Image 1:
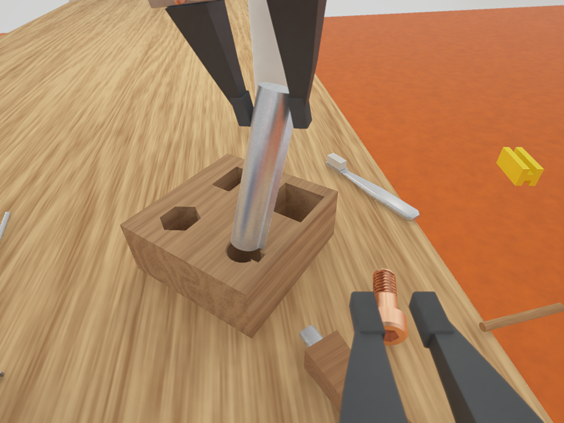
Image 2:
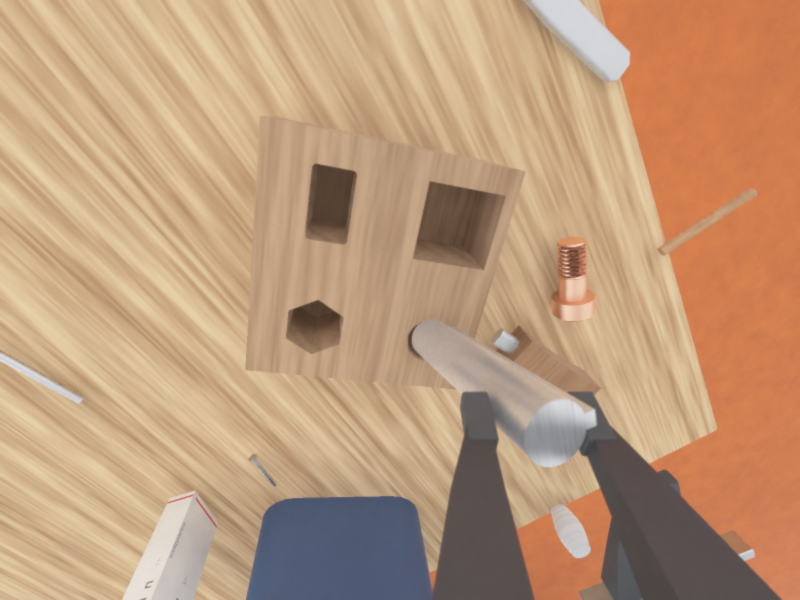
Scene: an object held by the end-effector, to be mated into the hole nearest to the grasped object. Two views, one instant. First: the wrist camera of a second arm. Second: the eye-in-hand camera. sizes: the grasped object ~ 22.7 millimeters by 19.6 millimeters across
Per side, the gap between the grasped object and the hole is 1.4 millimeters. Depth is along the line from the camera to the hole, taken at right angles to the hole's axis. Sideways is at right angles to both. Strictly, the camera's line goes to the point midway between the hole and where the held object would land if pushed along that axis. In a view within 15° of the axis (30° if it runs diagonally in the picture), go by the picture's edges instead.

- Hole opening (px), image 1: (243, 248)
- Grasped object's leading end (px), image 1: (245, 241)
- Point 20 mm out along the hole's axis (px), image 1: (241, 225)
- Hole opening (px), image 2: (429, 340)
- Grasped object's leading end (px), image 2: (430, 337)
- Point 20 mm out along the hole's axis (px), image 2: (437, 362)
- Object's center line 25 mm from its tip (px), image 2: (449, 352)
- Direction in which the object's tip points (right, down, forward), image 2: [-0.27, -0.17, 0.95]
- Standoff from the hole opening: 3.2 mm
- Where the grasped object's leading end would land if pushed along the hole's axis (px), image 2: (429, 334)
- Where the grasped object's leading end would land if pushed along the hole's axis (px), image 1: (246, 245)

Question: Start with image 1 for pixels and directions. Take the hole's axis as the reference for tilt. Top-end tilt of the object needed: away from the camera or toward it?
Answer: The top end needs tilting 6.8° toward the camera.

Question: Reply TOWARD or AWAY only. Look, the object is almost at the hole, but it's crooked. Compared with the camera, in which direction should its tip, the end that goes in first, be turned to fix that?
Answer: AWAY

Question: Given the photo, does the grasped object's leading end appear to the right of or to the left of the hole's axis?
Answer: Right

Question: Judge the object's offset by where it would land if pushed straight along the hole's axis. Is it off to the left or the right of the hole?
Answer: right

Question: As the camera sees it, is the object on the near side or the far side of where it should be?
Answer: the far side

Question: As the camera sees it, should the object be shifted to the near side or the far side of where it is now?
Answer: the near side

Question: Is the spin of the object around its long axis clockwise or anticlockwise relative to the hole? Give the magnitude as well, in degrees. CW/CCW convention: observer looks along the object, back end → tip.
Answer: 21.8 deg anticlockwise
